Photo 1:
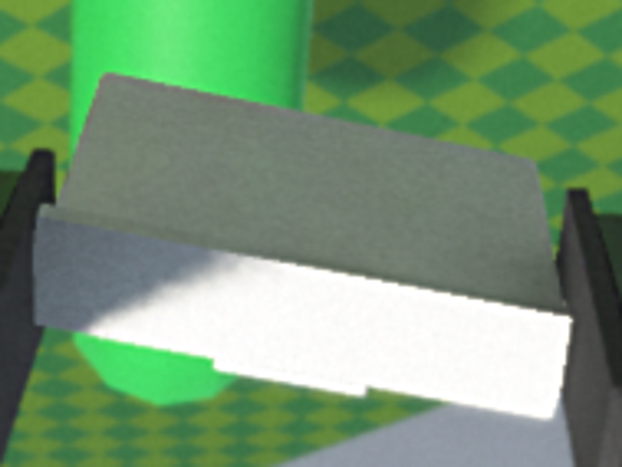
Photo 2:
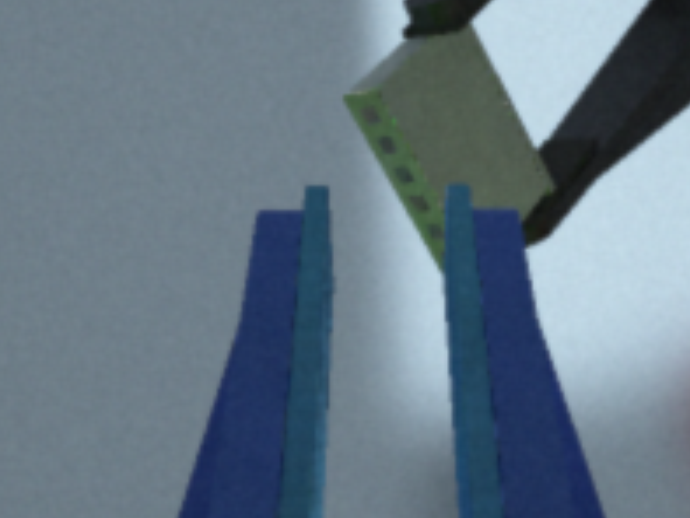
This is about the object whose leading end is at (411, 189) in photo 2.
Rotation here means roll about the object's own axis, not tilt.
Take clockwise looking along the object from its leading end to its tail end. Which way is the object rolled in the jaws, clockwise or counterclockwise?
counterclockwise

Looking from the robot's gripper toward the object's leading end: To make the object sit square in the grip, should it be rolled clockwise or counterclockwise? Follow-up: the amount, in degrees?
counterclockwise, 8 degrees
